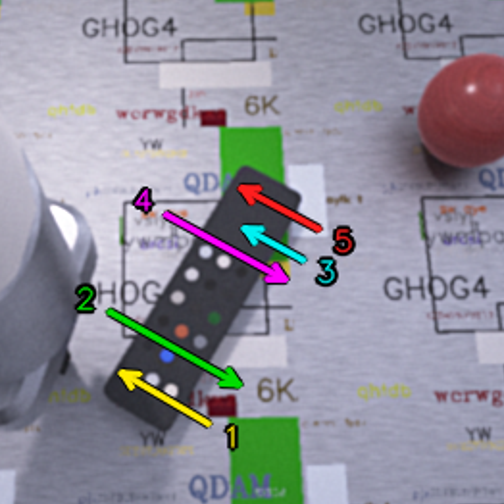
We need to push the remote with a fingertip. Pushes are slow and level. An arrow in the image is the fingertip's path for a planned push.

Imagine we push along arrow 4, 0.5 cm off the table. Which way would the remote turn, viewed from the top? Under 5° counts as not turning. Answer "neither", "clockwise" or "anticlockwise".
clockwise

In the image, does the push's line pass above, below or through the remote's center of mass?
Above it

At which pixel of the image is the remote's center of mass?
[206, 294]
